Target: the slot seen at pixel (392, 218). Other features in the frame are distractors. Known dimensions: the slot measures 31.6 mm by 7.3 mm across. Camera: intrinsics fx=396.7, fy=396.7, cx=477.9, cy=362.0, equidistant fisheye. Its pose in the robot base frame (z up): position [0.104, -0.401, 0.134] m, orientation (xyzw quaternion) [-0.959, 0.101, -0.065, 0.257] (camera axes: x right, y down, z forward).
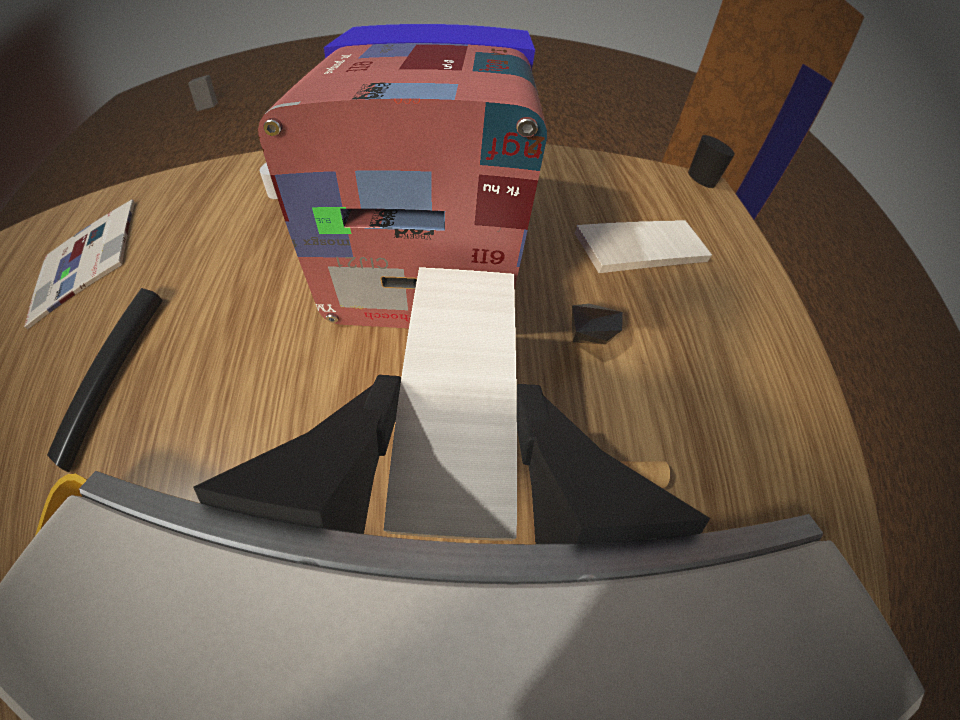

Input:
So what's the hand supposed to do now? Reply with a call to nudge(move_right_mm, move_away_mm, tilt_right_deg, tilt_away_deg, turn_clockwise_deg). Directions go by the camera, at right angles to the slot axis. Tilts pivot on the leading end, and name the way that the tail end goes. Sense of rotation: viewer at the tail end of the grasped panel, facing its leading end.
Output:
nudge(-25.7, -14.5, 0, 0, 0)
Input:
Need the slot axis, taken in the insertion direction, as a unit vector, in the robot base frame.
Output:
[0.26, 0.97, 0.00]
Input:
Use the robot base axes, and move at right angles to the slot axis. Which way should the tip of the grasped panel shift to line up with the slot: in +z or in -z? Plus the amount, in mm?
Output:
+z, 17.9 mm
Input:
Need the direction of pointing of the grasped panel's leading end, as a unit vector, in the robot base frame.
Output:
[0.26, 0.97, 0.00]
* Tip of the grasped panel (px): (466, 276)
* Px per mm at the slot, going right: 3.3
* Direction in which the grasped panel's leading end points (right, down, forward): [0.03, -0.86, 0.51]
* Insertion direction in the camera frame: [0.03, -0.86, 0.51]
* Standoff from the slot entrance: 5.4 mm
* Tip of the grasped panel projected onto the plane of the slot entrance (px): (466, 264)
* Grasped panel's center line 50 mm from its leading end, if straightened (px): (456, 422)
